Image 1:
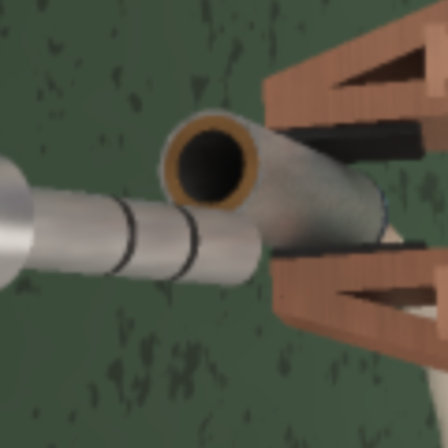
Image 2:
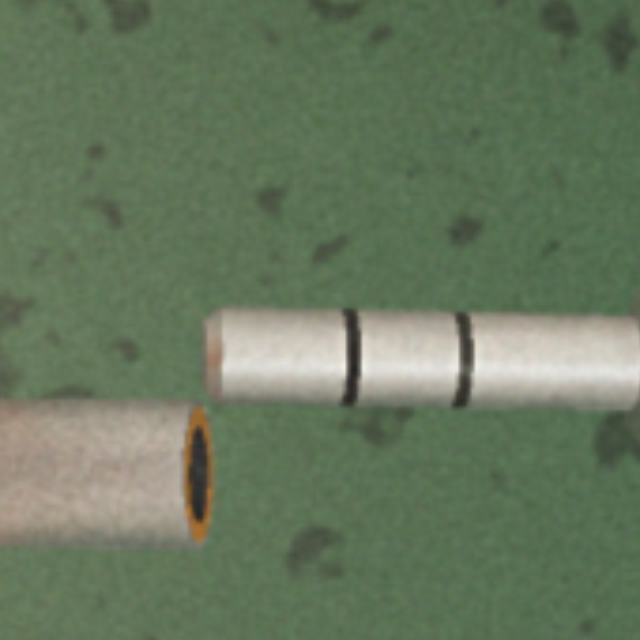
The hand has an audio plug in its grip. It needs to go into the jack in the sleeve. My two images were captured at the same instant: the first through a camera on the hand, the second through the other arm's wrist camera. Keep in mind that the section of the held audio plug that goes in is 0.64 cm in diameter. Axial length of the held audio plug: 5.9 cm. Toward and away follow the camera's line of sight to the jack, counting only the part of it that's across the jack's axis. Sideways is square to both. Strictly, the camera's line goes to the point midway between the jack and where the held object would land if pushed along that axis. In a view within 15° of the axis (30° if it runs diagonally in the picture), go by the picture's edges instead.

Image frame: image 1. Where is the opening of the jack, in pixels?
(211, 166)
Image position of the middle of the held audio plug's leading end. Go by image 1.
(239, 249)
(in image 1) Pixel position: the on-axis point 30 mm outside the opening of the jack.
(47, 103)
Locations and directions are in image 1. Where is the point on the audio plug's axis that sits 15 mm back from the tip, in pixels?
(120, 237)
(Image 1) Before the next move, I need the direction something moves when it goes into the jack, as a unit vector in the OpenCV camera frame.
[0.36, 0.02, 0.93]
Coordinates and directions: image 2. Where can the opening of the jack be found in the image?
(198, 474)
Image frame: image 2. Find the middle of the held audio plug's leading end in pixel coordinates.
(203, 355)
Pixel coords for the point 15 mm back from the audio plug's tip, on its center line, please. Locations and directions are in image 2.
(427, 359)
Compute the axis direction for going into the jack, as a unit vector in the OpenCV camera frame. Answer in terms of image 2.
[-0.99, -0.02, 0.12]
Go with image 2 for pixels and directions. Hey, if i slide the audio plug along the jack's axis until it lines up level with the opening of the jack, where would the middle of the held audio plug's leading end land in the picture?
(191, 355)
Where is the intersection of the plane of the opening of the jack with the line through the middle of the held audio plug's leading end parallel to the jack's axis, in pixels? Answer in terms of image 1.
(243, 250)
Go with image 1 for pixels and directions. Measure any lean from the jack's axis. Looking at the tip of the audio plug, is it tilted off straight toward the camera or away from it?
Toward
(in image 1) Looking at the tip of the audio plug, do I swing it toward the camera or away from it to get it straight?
Away
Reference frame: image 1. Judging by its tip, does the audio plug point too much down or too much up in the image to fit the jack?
up
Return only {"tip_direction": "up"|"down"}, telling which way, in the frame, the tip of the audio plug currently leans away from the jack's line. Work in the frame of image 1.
{"tip_direction": "up"}
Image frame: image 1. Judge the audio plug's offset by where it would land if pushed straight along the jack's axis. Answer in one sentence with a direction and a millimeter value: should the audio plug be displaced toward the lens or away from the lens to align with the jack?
It should be displaced 5.5 mm away from the lens.
